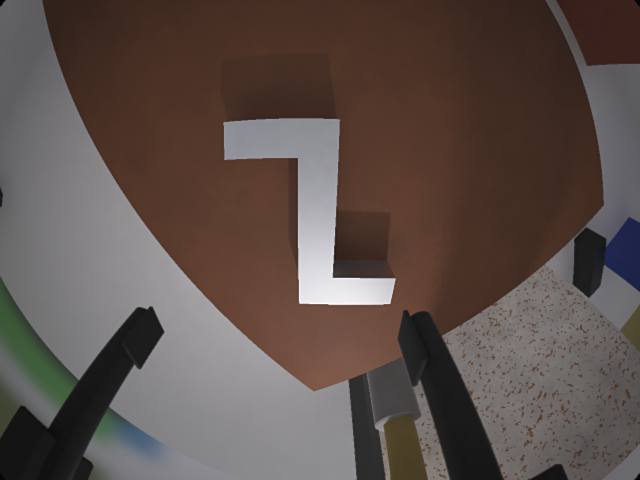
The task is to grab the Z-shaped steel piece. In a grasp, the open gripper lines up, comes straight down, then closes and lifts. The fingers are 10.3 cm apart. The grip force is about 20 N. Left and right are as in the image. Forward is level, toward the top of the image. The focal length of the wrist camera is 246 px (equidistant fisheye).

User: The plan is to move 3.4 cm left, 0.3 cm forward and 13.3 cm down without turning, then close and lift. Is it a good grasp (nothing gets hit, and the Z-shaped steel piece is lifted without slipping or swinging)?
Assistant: No.

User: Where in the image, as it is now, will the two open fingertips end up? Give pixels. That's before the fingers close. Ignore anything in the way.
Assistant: (206, 219) and (317, 213)
